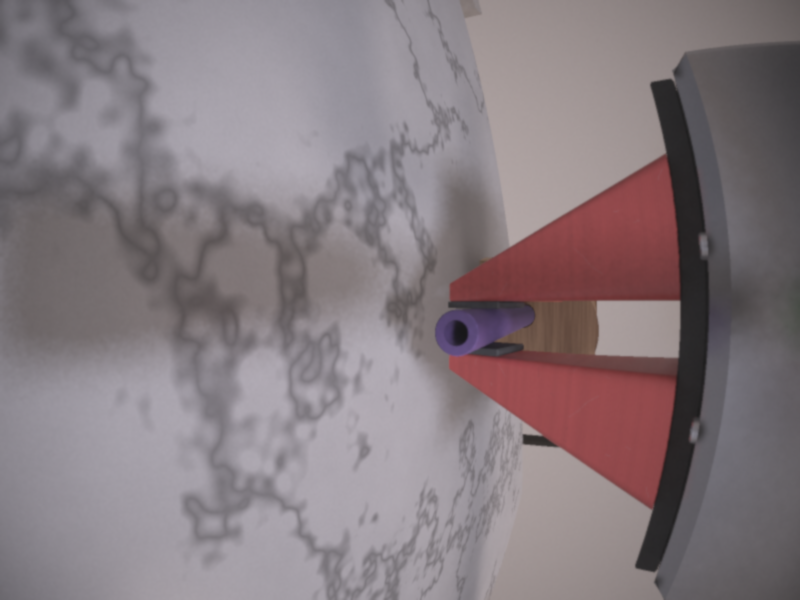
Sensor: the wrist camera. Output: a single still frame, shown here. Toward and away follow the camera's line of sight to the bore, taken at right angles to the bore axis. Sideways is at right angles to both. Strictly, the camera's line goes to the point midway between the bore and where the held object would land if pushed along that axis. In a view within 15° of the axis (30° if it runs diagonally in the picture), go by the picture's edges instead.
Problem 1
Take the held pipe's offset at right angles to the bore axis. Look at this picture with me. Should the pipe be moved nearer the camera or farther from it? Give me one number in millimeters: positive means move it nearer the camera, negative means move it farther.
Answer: -1 mm
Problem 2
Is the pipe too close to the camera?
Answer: Yes.
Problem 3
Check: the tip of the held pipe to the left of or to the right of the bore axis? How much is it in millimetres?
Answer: 1 mm right
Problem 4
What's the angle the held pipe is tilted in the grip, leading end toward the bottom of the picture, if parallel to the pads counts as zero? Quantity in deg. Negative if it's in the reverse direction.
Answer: 0
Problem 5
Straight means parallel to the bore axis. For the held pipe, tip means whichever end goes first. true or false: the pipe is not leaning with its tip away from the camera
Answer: false
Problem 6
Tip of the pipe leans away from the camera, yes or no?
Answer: Yes
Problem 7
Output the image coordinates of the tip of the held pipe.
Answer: (524, 315)
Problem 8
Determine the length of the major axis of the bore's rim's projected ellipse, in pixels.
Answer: 25
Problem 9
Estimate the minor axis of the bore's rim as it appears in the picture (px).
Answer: 24
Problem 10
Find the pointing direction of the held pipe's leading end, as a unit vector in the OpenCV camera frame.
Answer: [0.47, 0.00, 0.88]
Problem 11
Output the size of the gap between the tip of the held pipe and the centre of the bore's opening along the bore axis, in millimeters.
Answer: 1
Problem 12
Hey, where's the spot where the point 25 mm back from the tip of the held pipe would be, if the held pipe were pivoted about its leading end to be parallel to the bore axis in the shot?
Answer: (517, 330)
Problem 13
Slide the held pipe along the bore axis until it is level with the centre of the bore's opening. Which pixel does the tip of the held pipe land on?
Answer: (525, 314)
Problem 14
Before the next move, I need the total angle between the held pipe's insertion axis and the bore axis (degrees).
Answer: 14
